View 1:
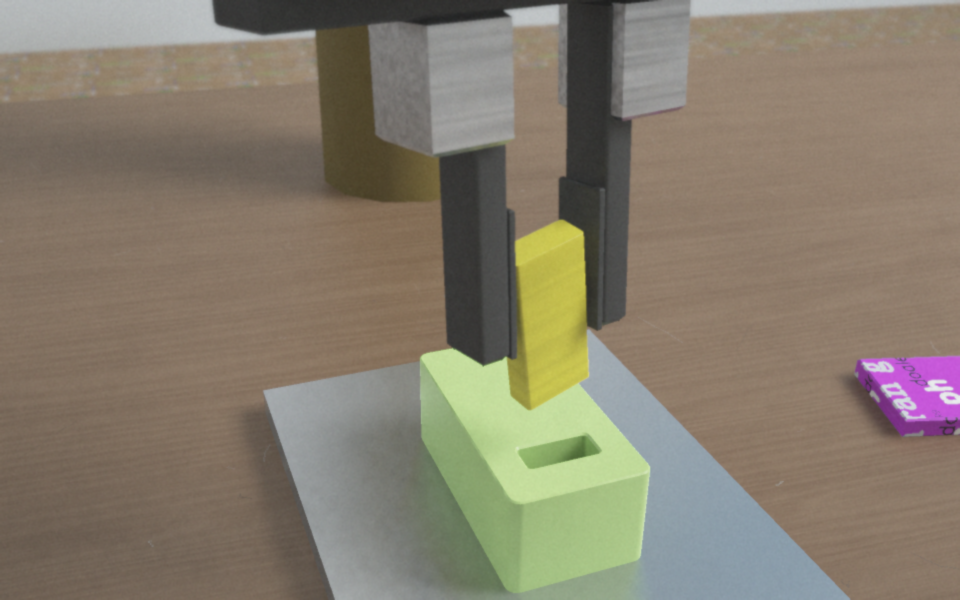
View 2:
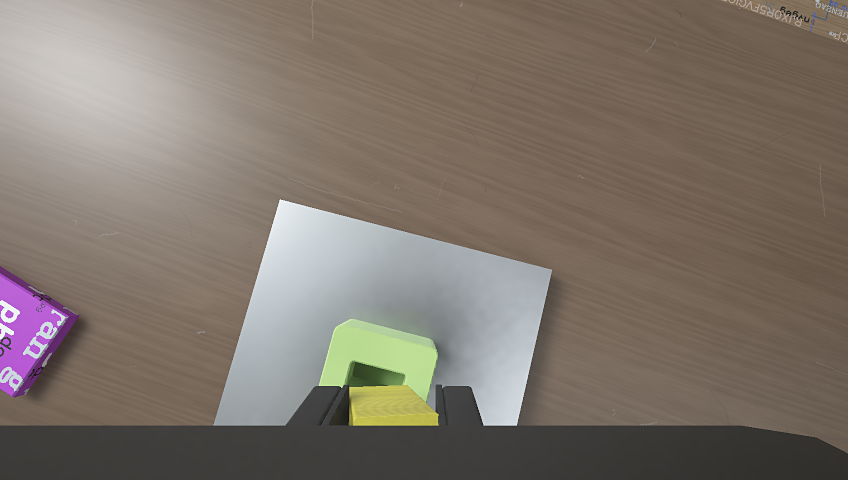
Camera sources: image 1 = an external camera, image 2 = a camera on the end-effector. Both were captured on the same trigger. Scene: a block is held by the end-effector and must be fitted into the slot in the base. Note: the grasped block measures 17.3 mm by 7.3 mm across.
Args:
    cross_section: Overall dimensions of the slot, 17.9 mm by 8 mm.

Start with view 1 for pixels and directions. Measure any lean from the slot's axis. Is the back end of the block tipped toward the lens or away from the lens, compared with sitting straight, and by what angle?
Toward the lens, 9°
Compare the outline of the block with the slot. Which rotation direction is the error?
Counterclockwise
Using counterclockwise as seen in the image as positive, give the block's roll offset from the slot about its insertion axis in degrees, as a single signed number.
14
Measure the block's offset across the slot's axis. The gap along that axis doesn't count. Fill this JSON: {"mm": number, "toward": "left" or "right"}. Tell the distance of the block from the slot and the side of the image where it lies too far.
{"mm": 2.7, "toward": "left"}
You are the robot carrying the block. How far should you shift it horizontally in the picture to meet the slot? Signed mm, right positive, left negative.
+2.7 mm
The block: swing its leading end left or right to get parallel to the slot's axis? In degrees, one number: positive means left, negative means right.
5
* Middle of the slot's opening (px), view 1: (558, 450)
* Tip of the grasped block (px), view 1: (549, 385)
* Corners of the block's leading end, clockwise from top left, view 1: (508, 394), (569, 360), (590, 376), (529, 411)
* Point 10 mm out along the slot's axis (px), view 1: (560, 413)
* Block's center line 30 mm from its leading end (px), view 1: (541, 274)
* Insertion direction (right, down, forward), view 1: [-0.01, 0.89, 0.46]
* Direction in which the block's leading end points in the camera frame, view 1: [0.09, 0.80, 0.59]
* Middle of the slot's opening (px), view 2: (375, 380)
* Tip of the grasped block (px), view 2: (378, 399)
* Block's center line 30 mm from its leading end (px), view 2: (392, 425)
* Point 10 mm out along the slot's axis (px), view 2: (373, 387)
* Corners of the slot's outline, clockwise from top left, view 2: (351, 361), (406, 375), (400, 400), (345, 386)
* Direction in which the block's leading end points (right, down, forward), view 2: [-0.20, 0.16, 0.97]
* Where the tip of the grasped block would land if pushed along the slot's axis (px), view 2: (382, 386)
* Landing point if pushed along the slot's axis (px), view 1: (546, 449)
